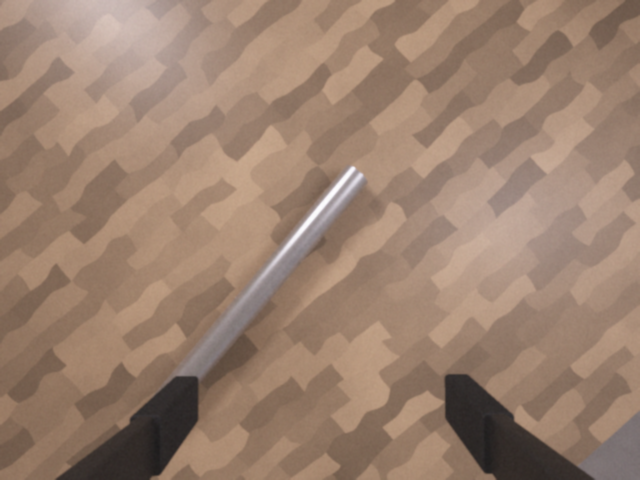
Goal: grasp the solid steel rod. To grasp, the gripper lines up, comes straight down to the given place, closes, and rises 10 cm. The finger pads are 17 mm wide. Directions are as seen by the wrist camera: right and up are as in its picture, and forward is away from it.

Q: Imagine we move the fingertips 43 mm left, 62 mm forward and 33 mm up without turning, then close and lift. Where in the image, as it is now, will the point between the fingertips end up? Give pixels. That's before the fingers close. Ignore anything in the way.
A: (254, 297)

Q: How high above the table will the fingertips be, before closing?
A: 16 mm

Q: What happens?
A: It slips out of the fingers as they lift.

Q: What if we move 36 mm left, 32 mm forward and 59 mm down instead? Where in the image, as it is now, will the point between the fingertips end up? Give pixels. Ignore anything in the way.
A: (255, 475)

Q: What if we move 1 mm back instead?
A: (321, 398)

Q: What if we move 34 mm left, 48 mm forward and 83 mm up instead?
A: (264, 217)

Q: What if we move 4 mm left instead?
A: (312, 398)
